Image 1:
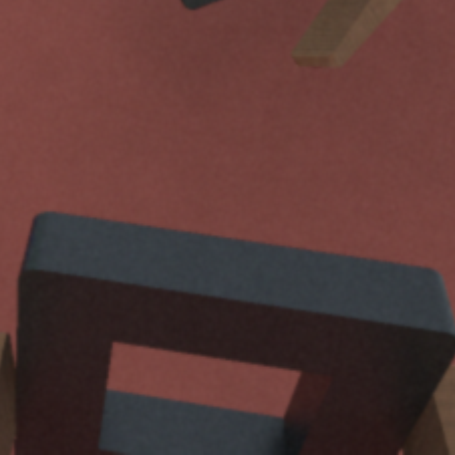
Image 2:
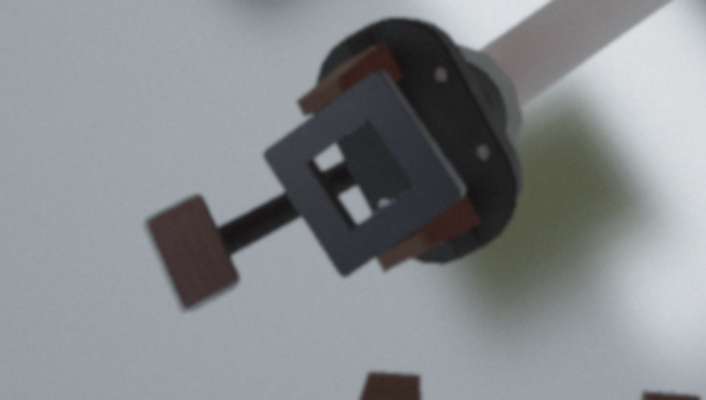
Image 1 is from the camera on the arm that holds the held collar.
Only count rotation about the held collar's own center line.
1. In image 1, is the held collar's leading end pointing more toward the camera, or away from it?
Away

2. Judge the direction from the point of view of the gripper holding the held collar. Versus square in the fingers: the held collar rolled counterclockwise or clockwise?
Clockwise
